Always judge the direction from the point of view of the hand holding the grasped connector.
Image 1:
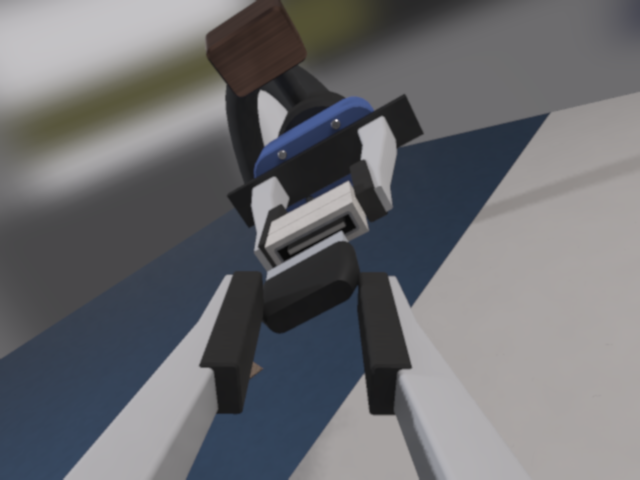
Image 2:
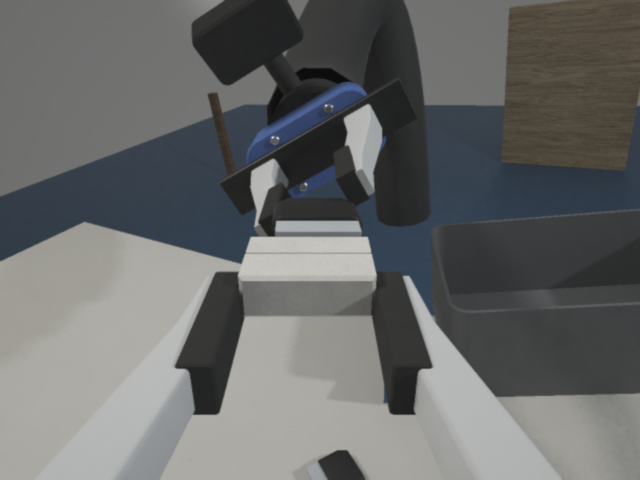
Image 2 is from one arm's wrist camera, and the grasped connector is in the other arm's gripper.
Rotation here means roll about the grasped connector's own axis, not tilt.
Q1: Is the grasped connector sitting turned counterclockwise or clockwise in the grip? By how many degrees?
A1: Counterclockwise, 31°
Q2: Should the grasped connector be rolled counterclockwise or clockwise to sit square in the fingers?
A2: Clockwise
